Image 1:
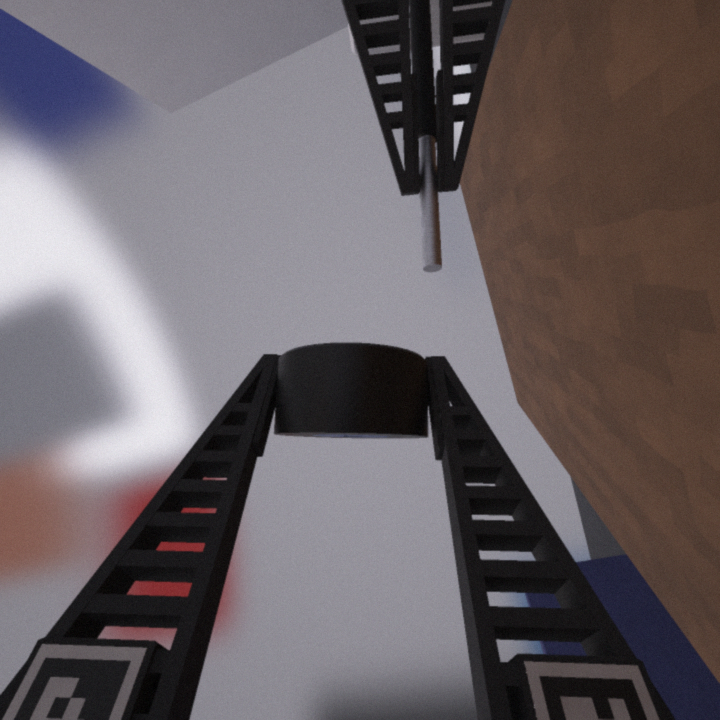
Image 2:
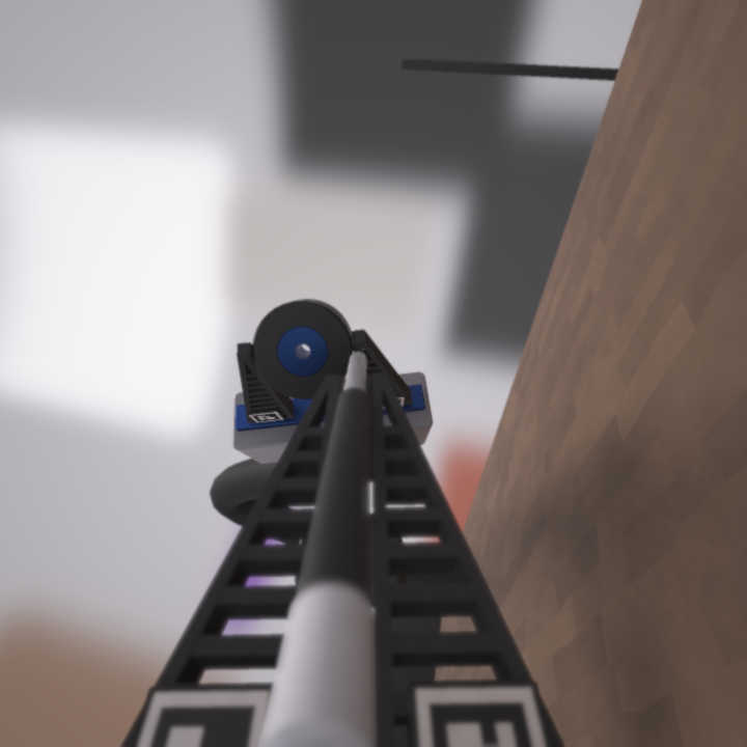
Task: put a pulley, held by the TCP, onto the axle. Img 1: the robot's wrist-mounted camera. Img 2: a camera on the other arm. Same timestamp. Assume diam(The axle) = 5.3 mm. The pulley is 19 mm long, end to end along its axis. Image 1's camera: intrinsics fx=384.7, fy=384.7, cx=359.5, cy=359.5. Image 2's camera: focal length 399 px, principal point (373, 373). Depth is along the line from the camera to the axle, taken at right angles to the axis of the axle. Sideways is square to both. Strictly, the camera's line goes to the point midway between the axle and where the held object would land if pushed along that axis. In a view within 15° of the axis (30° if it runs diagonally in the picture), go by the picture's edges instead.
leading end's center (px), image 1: (353, 361)
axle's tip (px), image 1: (432, 268)
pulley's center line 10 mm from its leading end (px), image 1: (352, 399)
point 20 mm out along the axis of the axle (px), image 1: (435, 339)
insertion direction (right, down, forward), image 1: [-0.01, -0.98, 0.19]
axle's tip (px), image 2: (358, 359)
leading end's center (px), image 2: (302, 351)
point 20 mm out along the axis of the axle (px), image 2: (359, 347)
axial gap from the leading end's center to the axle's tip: 25.7 mm
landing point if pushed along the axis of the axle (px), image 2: (289, 368)
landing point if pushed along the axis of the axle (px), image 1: (352, 269)

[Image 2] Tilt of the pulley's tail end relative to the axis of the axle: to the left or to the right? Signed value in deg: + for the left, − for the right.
0

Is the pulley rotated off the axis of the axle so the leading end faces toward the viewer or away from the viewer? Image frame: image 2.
toward

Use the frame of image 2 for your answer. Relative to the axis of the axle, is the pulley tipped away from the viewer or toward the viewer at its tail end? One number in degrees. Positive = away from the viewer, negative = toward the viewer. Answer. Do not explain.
3

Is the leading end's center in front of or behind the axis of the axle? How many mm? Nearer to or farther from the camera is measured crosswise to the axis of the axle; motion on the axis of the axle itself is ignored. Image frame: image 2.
11.7 mm behind

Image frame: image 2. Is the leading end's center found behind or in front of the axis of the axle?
behind
